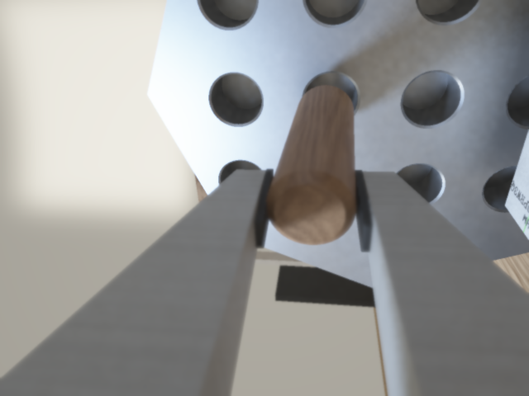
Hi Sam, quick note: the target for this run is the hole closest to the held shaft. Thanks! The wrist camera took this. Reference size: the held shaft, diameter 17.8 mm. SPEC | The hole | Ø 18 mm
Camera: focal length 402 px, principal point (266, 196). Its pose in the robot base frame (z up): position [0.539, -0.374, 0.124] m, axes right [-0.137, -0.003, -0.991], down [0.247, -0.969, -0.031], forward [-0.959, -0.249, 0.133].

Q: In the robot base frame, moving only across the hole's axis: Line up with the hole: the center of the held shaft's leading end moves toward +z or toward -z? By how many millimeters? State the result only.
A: -z, 1.7 mm
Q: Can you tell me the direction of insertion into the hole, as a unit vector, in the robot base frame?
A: [-0.96, 0.29, 0.00]
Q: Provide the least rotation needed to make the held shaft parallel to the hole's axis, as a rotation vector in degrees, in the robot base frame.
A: [1, 3, 0]
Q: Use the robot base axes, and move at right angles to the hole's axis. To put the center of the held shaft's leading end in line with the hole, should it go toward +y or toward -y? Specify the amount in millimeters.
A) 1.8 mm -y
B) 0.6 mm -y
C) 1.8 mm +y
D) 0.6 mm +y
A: D
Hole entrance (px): (330, 100)
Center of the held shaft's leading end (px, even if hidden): (325, 111)
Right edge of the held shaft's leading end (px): (347, 110)
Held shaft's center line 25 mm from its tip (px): (320, 142)
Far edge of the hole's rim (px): (330, 125)
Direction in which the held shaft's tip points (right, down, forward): [0.18, -0.52, 0.84]
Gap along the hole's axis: 8.7 mm
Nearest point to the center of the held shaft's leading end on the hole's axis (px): (330, 109)
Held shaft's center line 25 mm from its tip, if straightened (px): (324, 142)
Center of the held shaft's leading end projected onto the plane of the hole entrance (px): (325, 102)
